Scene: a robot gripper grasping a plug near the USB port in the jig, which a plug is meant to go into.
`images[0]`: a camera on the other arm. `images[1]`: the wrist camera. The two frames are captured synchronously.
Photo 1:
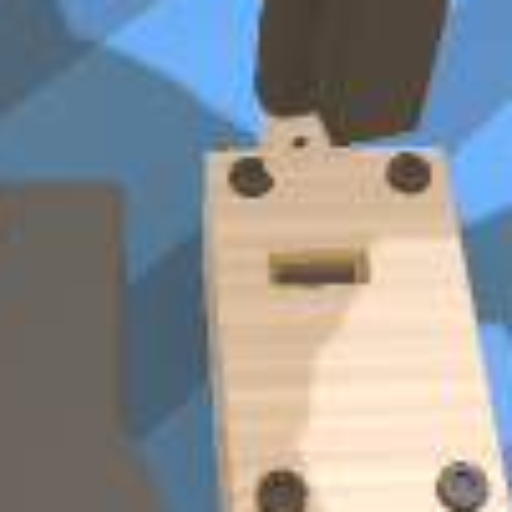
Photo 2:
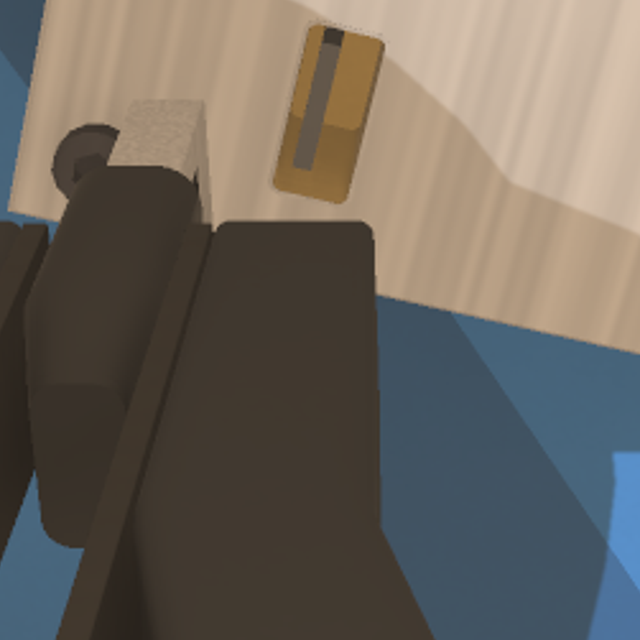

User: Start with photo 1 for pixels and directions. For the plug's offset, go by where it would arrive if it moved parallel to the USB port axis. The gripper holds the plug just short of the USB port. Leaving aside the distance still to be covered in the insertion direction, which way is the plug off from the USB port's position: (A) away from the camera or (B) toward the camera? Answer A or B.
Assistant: A
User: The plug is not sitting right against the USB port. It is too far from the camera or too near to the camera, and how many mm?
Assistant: Too far from the camera, by 8.0 mm.
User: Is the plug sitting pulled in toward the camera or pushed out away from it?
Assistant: Pushed out away from the camera, 8.0 mm.
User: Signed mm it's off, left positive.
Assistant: 2.9 mm
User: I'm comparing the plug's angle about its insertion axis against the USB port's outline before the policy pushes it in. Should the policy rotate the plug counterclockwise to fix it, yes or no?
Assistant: No.
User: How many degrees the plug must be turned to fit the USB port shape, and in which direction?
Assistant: 15° clockwise
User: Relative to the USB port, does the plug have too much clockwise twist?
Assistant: No.
